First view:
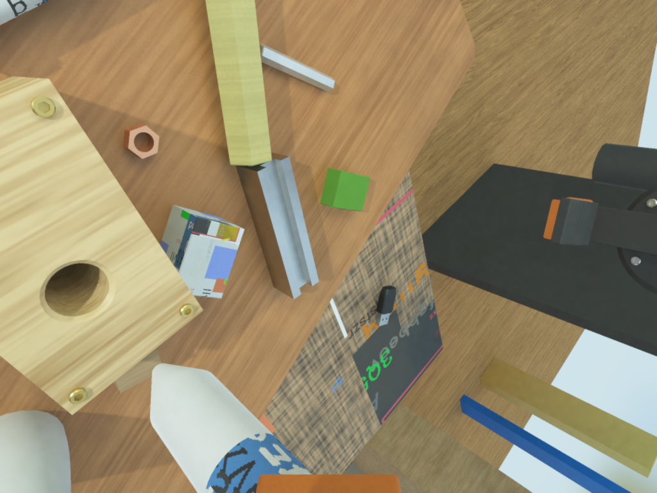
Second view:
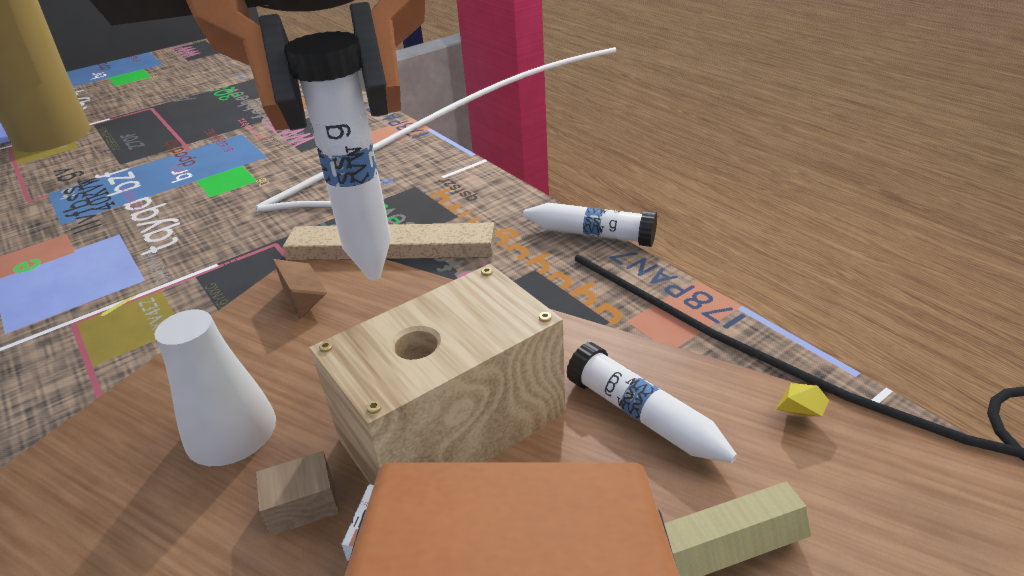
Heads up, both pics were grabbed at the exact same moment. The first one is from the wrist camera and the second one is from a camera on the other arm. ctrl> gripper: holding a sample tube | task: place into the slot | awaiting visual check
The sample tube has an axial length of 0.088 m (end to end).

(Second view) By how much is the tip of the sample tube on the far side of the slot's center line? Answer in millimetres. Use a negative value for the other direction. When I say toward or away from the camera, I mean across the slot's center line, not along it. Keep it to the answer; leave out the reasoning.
-8
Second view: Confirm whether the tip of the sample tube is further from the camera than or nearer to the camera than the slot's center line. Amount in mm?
Nearer, 8 mm
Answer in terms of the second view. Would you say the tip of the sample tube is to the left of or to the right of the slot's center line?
Left
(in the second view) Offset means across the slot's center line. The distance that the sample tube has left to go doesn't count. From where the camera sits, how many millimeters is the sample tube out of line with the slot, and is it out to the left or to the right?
11 mm, to the left
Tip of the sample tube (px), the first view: [160, 370]
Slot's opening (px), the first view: [79, 291]
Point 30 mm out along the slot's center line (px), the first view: [109, 331]
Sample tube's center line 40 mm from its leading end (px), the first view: [236, 462]
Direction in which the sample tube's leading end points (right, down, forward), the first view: [-0.68, -0.29, 0.68]
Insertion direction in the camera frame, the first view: [-0.68, -0.29, 0.68]
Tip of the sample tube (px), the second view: [374, 277]
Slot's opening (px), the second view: [415, 342]
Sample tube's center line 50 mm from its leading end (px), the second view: [347, 157]
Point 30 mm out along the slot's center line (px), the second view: [404, 286]
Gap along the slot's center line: 42 mm
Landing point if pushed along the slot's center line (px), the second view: [393, 359]
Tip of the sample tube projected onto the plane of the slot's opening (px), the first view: [110, 311]
